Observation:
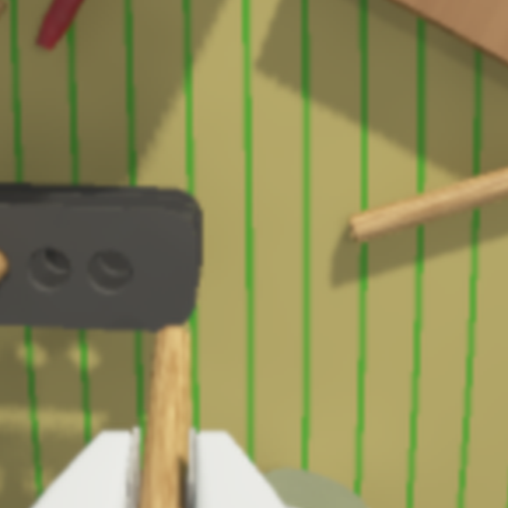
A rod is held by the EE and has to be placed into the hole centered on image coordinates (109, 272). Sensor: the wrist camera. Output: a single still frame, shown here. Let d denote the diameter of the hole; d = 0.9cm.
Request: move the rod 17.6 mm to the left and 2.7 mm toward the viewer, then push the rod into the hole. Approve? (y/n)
No. Tilt the rod's back end 4 deg to the left and 3 deg toward the viewer, pivoting on its tip. Then make that move, and slide it straight in.
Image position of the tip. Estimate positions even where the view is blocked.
(173, 343)
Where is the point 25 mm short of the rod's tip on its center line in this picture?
(169, 396)
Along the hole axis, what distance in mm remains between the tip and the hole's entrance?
Hard to tell at this size: roughly 14 to 37 mm. A closer look would settle it.
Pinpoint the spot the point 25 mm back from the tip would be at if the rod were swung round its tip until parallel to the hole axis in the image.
(163, 386)
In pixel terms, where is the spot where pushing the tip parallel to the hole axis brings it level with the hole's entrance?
(180, 309)
